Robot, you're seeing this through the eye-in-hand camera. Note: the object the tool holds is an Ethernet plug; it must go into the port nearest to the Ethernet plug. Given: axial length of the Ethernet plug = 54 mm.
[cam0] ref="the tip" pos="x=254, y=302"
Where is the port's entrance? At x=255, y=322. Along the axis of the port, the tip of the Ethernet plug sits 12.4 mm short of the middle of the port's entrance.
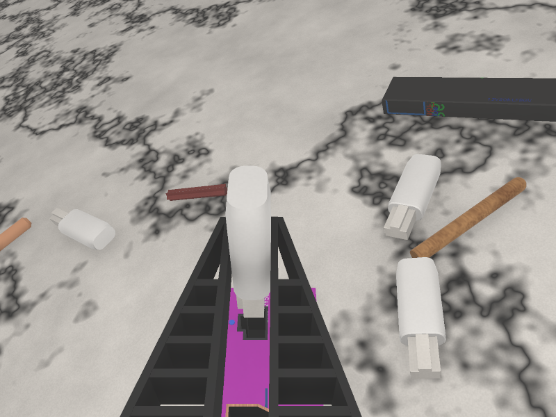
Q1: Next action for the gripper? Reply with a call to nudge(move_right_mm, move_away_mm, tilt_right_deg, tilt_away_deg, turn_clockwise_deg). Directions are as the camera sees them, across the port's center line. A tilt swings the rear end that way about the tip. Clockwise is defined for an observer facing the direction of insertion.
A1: nudge(0.0, -0.1, 0, 0, 0)
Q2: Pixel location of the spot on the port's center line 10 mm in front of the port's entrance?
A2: x=254, y=307
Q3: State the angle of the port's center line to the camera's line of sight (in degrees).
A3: 31
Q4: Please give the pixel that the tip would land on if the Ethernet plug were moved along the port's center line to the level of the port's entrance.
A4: x=255, y=322
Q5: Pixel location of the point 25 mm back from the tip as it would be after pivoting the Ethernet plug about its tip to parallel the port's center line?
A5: x=251, y=256
